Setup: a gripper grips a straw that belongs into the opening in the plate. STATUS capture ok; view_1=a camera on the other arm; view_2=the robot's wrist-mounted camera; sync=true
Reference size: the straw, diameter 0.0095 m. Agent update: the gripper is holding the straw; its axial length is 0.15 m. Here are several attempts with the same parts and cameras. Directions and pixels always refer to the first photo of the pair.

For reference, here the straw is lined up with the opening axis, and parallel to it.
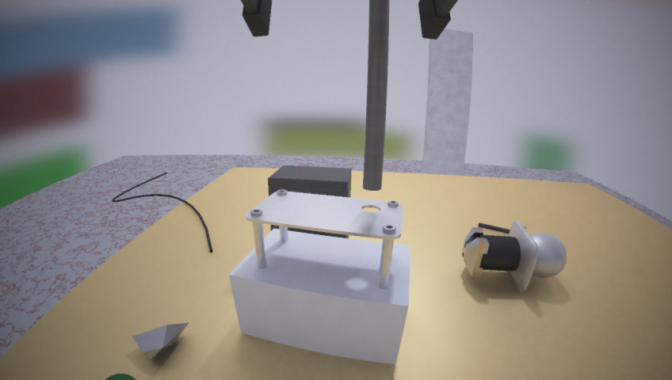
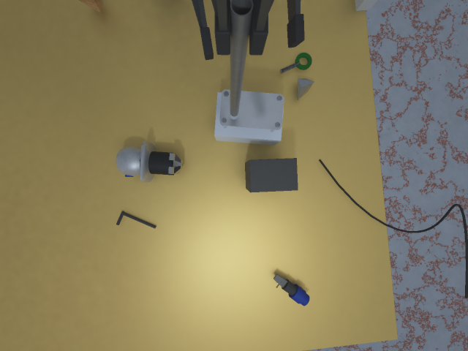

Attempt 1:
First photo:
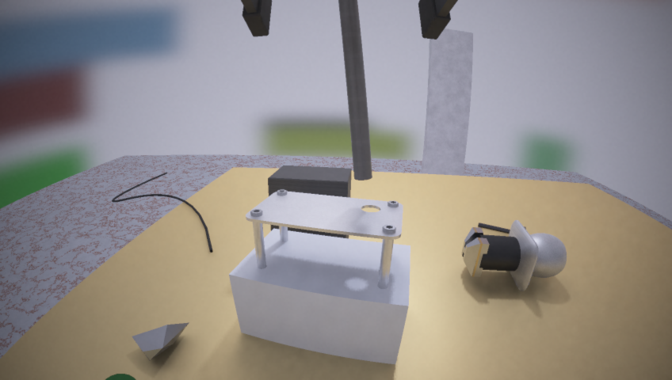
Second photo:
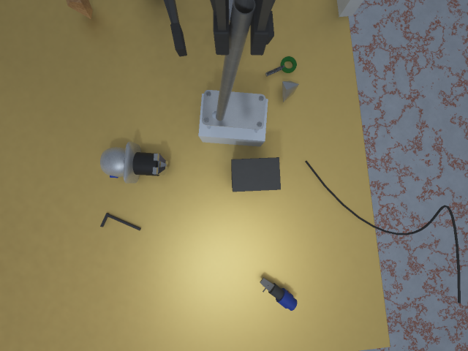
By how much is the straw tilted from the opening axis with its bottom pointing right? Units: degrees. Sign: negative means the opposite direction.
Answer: 6.6
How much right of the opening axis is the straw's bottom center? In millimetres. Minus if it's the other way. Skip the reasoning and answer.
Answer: -5
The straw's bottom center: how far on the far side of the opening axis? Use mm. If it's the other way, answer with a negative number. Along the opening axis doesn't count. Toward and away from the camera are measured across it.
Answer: 7
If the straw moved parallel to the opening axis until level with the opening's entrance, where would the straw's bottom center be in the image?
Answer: (361, 203)

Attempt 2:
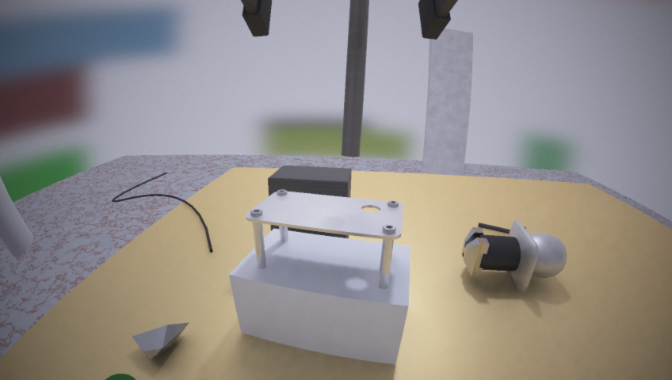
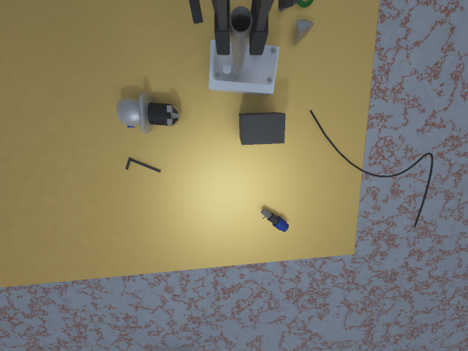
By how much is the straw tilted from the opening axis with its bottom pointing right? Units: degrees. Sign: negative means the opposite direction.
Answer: -1.7
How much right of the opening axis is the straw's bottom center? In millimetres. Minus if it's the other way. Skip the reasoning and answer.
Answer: -12
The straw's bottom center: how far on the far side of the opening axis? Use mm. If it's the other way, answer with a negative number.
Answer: 5
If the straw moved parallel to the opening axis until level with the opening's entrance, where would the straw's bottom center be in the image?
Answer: (348, 203)

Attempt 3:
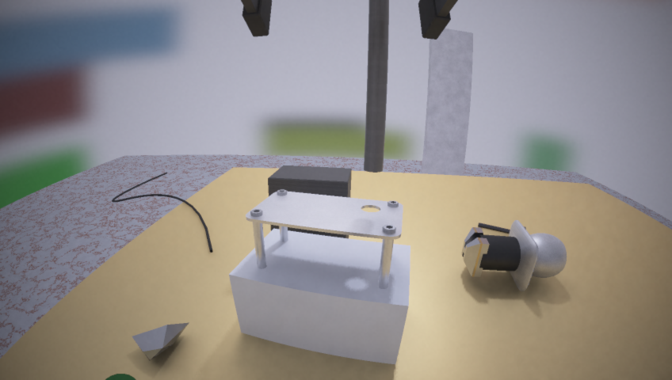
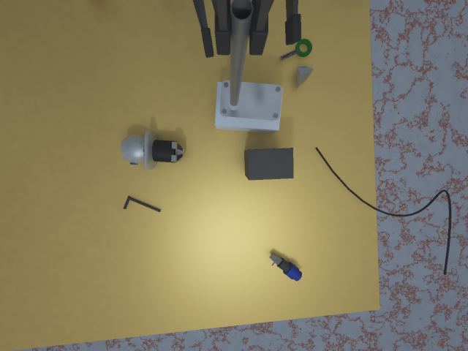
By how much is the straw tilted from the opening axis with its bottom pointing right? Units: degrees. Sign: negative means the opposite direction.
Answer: 0.1
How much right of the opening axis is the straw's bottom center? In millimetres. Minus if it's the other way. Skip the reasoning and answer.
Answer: 0
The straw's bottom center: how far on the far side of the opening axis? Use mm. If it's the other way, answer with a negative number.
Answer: 0
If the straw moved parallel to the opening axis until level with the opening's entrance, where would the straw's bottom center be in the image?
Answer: (370, 208)

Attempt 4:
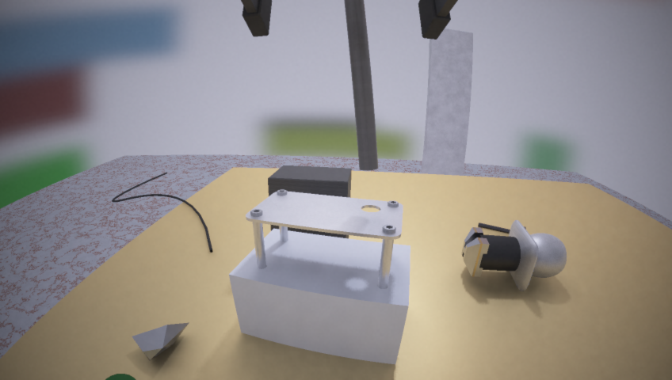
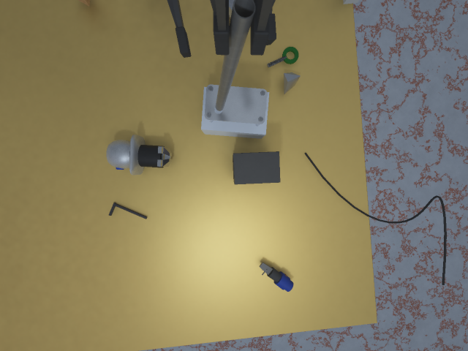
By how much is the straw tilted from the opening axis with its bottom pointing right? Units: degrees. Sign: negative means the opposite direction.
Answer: 6.7
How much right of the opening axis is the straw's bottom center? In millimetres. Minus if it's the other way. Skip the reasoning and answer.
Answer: -2
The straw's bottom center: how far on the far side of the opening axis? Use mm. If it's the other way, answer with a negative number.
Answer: 2
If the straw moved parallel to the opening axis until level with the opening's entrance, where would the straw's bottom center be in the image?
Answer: (366, 206)

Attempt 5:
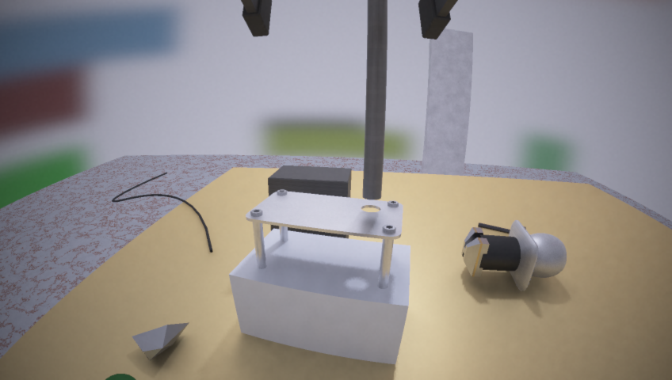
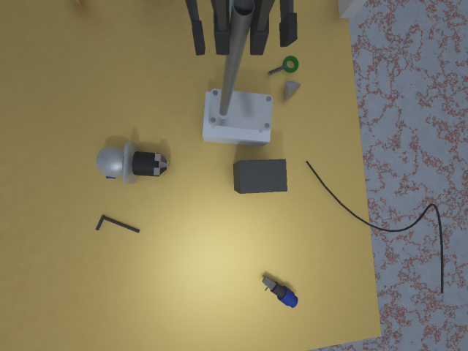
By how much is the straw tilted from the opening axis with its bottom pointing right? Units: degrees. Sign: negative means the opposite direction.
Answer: 0.6
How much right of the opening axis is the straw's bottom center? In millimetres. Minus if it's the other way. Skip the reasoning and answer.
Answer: 0
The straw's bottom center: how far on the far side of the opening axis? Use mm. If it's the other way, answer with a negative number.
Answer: -2
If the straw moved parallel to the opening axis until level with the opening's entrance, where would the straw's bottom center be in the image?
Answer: (371, 209)
